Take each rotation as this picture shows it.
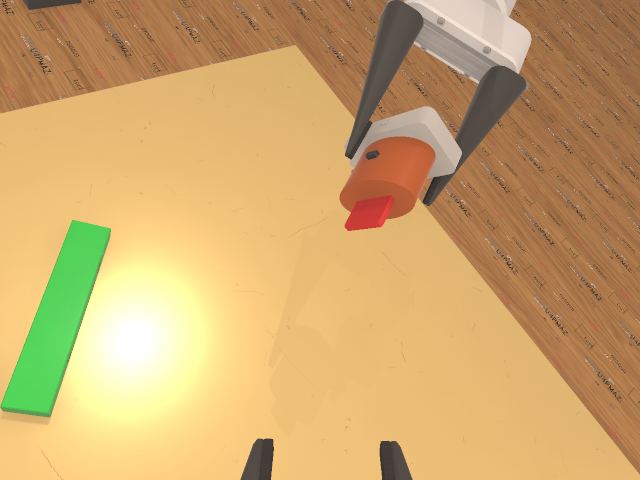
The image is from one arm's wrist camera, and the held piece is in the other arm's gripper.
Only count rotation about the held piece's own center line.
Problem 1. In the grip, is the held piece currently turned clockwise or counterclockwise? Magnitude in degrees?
30° clockwise
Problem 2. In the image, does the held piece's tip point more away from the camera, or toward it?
toward
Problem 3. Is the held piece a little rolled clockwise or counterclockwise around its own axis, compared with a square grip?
clockwise
